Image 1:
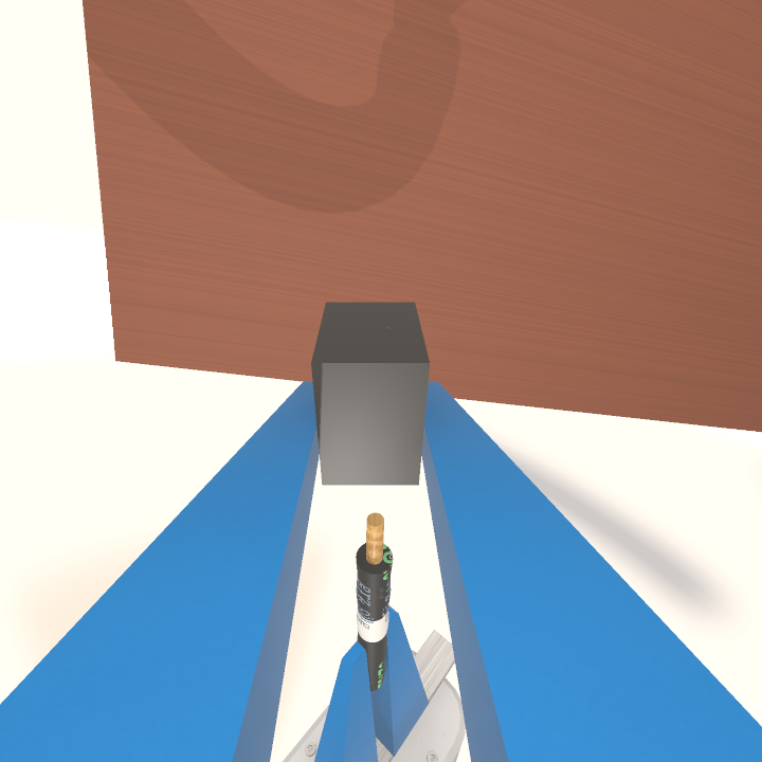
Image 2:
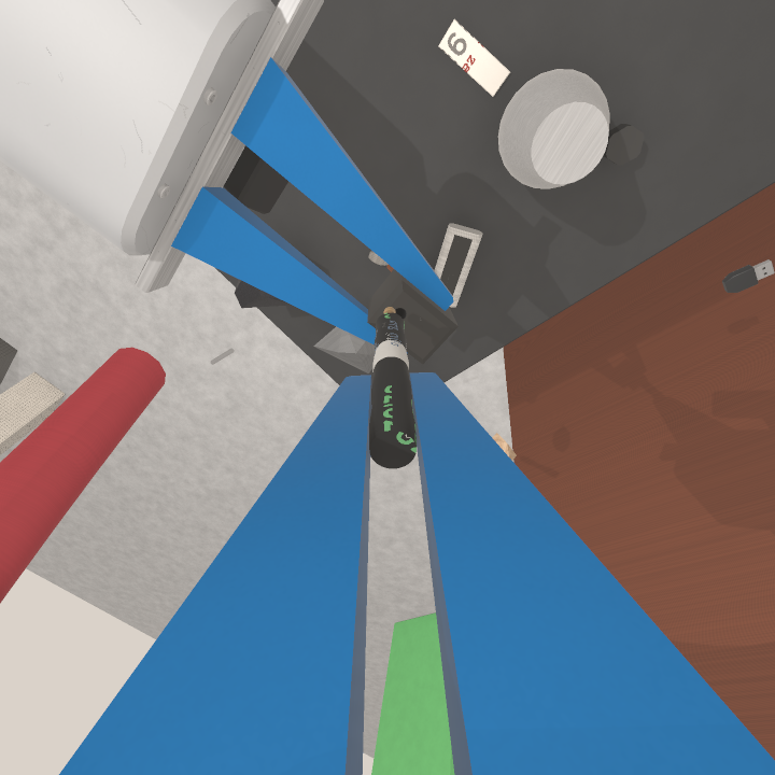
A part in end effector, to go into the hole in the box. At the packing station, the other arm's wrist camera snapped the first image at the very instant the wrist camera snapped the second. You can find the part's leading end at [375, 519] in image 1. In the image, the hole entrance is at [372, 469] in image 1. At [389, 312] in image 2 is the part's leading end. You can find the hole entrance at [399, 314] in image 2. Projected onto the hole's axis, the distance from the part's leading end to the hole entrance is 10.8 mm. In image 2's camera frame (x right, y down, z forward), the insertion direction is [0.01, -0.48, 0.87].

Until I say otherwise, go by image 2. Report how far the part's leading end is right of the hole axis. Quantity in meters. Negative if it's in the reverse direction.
-0.004

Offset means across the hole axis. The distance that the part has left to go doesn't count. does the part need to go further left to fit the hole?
no

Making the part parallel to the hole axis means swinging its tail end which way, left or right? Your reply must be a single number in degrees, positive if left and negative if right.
-0.7
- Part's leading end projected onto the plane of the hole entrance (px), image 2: [389, 303]
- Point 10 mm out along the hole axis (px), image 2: [400, 323]
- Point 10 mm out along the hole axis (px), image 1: [372, 498]
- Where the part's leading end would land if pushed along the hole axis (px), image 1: [375, 487]
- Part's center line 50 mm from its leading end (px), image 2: [391, 374]
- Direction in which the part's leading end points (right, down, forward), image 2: [0.02, -0.49, 0.87]

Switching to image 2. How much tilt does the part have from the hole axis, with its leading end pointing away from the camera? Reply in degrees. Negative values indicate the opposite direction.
-0.4

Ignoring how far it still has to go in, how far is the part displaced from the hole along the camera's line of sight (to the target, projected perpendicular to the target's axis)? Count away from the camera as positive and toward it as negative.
-5 mm

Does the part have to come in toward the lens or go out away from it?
out

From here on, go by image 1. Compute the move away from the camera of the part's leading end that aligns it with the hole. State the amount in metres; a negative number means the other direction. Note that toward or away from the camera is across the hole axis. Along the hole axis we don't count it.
0.006
